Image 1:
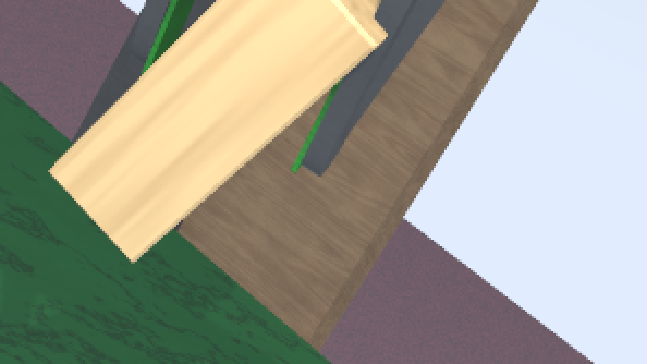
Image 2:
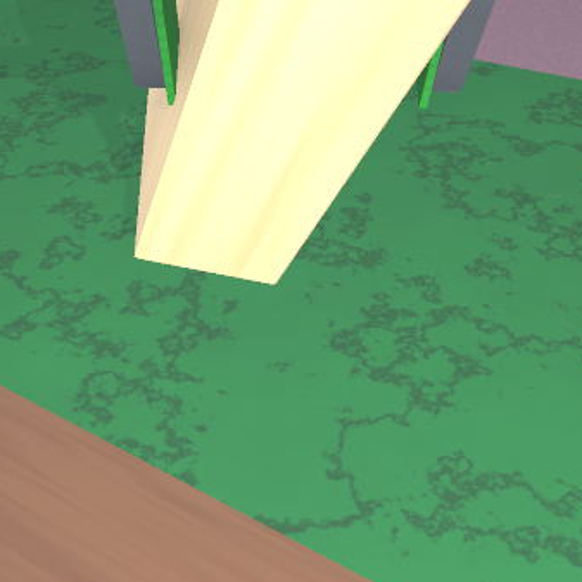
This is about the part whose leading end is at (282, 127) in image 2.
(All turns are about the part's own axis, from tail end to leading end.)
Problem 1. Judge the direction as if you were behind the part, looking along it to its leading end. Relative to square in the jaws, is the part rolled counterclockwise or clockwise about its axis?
Counterclockwise

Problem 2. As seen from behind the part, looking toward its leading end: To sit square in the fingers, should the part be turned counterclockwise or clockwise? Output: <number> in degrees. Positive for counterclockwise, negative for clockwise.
-19

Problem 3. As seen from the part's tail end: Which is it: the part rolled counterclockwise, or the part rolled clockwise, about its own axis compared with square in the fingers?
Counterclockwise

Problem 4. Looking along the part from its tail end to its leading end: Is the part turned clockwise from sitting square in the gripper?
No
